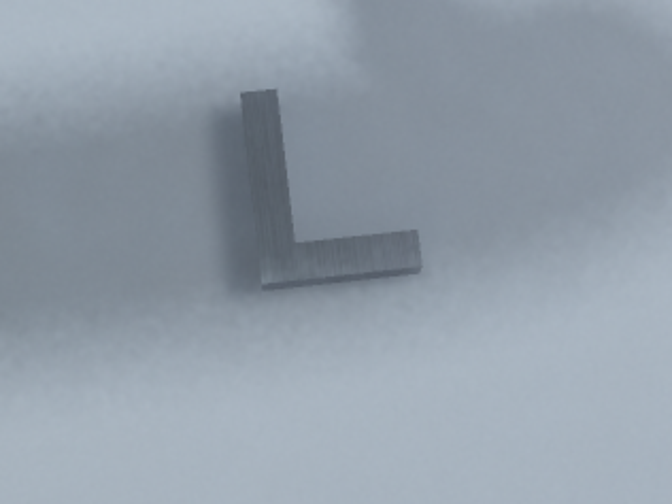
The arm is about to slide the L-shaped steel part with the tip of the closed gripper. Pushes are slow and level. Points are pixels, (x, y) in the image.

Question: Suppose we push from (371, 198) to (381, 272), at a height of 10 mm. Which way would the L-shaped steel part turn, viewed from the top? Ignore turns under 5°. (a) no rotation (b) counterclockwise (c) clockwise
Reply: c
